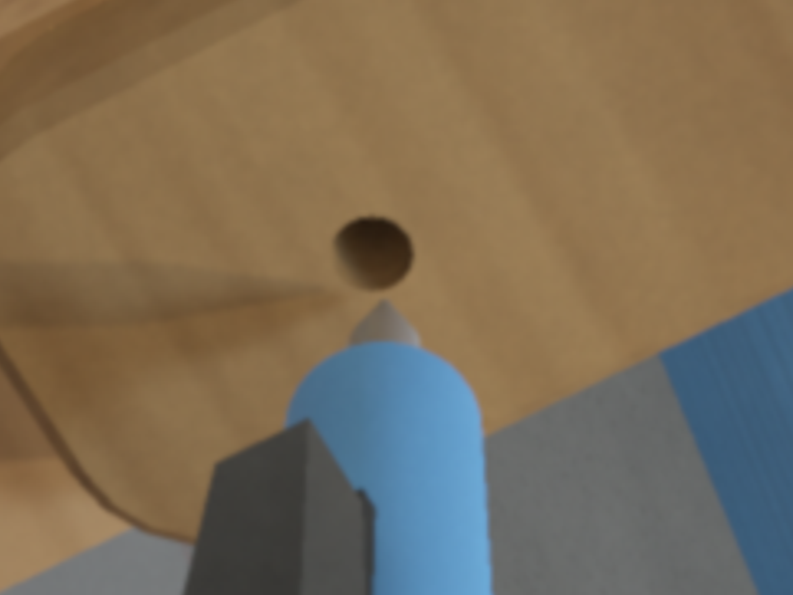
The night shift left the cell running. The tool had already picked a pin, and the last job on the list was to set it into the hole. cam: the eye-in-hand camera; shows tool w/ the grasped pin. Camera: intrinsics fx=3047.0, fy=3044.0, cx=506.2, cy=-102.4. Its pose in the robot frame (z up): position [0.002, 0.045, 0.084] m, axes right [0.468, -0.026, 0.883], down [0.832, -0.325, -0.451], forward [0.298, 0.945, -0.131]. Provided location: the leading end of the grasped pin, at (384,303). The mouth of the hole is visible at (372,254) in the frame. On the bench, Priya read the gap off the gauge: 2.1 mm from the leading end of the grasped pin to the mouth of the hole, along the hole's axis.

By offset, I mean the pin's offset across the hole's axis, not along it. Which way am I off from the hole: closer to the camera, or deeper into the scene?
Deeper into the scene.
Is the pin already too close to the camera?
No
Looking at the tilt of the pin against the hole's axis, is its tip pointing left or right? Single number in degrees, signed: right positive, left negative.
-0.4
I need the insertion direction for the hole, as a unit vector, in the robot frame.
[0.00, 1.00, 0.00]
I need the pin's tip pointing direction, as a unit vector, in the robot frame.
[0.04, 1.00, -0.03]
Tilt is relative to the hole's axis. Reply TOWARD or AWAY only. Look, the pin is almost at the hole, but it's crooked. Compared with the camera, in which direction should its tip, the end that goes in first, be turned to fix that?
TOWARD
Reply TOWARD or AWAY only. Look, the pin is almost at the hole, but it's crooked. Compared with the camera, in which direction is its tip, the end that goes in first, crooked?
AWAY
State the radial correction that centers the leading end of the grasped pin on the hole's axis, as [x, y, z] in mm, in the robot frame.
[-2.1, 0.0, 0.3]
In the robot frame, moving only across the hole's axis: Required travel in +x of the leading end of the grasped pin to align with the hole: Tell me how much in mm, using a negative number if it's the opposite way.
-2.1
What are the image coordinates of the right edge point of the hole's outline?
(413,255)
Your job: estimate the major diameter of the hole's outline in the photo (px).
83
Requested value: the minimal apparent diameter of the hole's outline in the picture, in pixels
75
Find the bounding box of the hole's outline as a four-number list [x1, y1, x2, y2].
[330, 216, 413, 291]
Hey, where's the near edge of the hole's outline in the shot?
(373,216)
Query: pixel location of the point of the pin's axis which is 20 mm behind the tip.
(382,471)
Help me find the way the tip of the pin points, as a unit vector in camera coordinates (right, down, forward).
[-0.03, -0.28, 0.96]
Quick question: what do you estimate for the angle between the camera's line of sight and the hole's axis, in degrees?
25.6
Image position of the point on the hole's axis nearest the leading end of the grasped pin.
(371,271)
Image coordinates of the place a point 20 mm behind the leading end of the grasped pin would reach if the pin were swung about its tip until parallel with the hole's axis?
(379,489)
